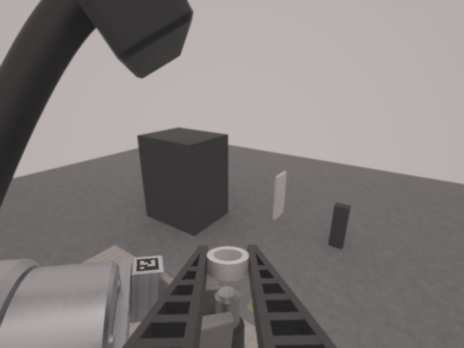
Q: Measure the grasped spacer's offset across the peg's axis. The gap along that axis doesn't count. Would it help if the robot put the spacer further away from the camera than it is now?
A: Yes
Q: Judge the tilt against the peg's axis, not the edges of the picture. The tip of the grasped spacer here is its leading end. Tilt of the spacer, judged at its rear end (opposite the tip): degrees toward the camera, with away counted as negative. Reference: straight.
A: -7°
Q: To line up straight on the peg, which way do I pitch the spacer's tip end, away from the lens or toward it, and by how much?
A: Away from the lens, 7°
